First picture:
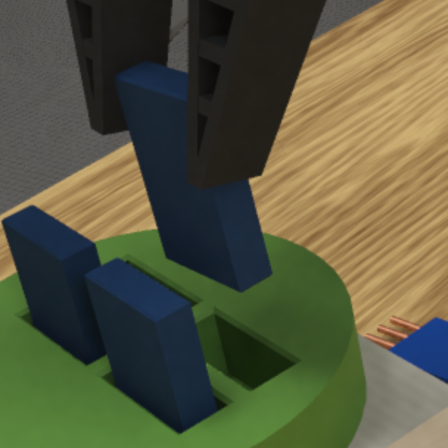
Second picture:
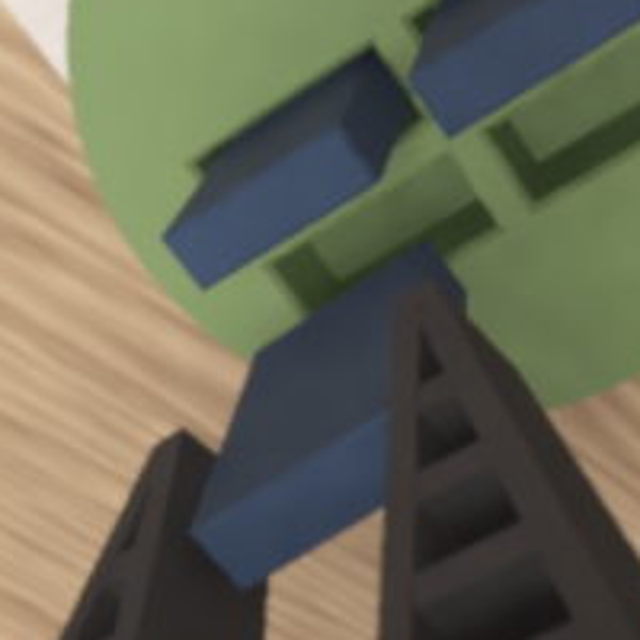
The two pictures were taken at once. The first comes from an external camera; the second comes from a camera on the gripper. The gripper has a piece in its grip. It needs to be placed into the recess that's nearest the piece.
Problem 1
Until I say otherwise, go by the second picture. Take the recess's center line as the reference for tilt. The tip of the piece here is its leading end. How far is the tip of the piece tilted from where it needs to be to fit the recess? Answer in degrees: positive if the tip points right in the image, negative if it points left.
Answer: -2.7°
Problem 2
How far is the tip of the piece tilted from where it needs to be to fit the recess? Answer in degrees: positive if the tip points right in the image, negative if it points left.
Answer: -2.7°
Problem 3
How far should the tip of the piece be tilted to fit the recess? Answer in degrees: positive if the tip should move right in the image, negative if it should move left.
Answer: +2.7°
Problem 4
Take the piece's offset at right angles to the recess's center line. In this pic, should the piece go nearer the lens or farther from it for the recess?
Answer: Nearer
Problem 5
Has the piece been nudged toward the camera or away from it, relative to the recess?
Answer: Away from it
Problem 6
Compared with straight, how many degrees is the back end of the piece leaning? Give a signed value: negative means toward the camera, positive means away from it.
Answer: -3.2°
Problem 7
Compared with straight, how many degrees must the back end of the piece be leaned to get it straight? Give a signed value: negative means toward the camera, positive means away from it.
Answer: +3.2°
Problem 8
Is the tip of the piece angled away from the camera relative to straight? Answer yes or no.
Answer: yes
